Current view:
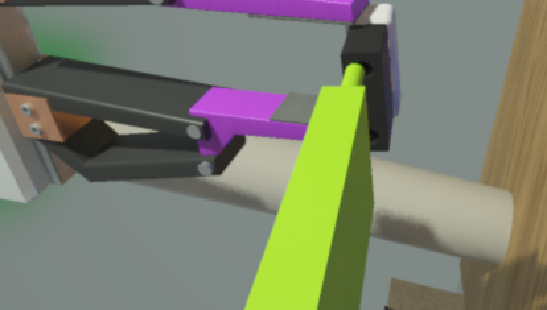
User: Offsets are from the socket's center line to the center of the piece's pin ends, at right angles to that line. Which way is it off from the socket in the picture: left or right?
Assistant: Left
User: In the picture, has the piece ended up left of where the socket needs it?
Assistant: Yes
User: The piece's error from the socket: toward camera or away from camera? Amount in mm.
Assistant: Toward camera, 4.2 mm.
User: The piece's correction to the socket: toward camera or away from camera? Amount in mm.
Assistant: Away from camera, 4.2 mm.
